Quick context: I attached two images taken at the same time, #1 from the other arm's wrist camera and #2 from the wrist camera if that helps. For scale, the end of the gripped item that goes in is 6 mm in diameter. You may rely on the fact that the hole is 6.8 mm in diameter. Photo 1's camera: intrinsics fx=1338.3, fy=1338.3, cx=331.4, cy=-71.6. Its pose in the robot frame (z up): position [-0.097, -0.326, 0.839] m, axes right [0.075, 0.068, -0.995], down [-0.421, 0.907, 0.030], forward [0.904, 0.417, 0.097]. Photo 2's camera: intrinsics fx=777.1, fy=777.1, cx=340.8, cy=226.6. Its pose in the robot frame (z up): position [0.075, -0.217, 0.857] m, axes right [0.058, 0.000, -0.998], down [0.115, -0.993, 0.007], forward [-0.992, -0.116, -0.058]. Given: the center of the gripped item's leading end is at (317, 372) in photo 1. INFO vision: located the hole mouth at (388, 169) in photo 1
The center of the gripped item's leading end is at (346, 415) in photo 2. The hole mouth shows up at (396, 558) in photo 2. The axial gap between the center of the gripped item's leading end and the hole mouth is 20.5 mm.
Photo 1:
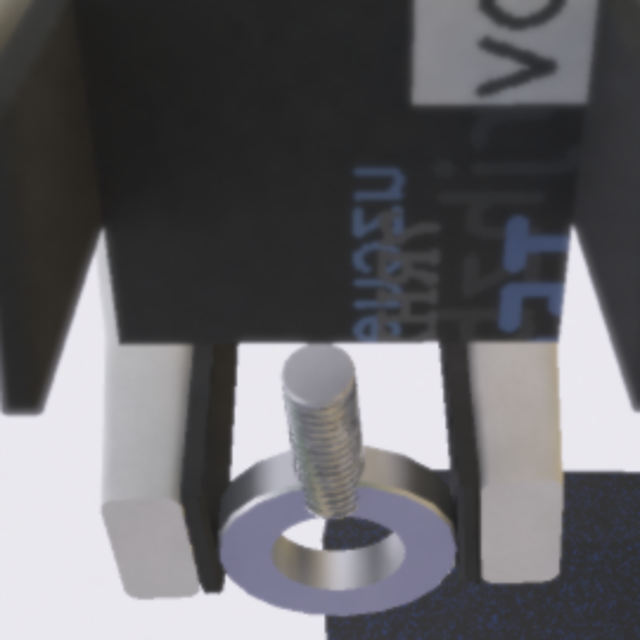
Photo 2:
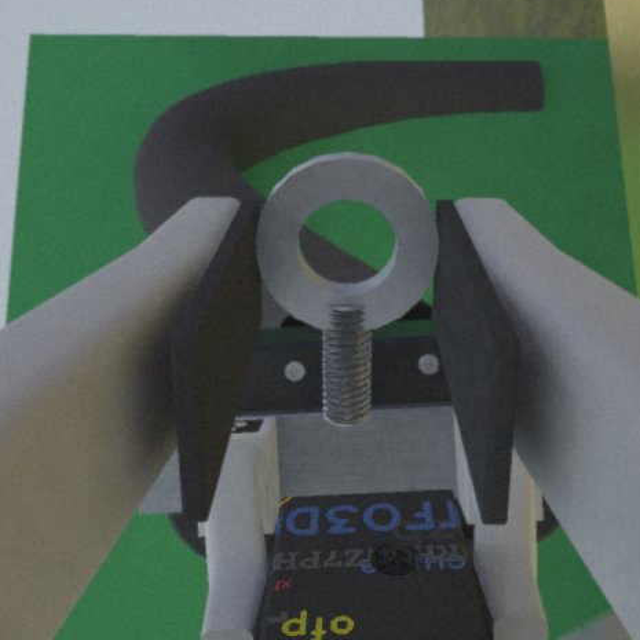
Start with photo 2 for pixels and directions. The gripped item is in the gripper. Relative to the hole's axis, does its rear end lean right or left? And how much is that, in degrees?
3 deg right

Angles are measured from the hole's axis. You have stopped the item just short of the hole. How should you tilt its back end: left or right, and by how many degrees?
Left, 3°

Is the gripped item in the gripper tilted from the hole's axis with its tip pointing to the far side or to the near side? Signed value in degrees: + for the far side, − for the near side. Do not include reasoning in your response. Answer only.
4

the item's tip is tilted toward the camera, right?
no
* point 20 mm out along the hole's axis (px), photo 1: (385, 366)
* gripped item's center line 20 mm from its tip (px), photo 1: (335, 517)
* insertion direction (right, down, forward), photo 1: [-0.01, -0.85, -0.52]
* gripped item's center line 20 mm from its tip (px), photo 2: (347, 263)
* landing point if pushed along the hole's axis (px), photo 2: (355, 559)
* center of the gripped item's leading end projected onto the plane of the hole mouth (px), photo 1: (313, 170)

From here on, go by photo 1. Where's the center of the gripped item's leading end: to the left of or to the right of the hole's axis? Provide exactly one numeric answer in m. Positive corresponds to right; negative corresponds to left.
-0.005

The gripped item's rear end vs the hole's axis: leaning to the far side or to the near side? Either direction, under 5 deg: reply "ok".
ok

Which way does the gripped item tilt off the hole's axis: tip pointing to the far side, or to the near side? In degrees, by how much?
4 deg to the near side
